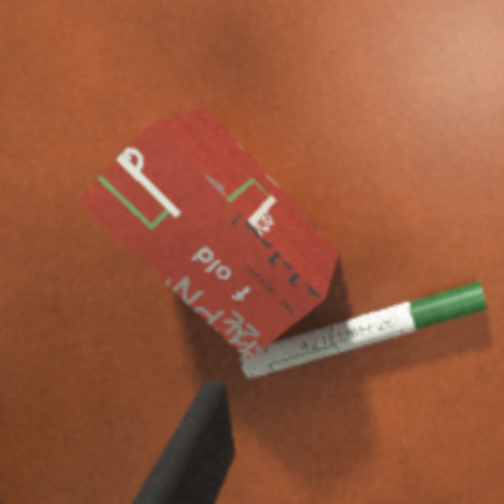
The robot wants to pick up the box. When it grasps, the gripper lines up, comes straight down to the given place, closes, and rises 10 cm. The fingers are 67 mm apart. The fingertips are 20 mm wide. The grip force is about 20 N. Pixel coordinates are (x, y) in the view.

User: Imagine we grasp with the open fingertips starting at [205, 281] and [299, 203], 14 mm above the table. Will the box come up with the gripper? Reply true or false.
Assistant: true
